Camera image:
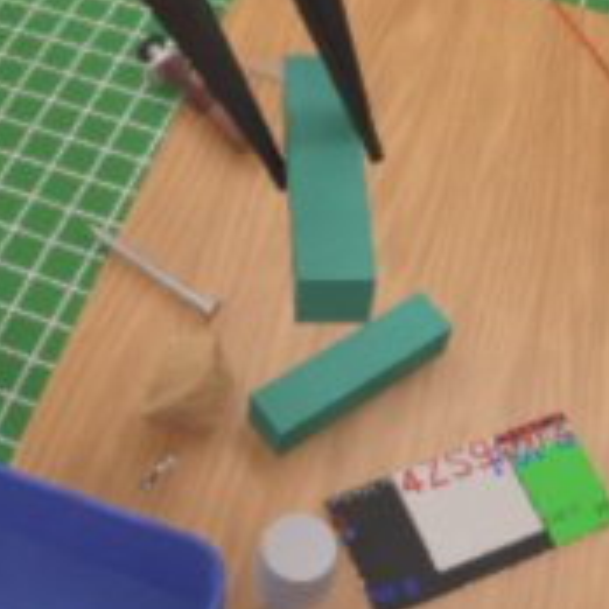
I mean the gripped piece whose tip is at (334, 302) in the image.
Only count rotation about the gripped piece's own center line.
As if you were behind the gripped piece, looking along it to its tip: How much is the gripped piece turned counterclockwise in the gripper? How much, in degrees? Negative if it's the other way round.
26
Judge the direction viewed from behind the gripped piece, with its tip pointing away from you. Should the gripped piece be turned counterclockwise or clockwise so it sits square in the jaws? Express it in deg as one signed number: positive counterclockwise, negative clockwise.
-26
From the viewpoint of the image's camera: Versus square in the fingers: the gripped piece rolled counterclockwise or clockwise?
Clockwise
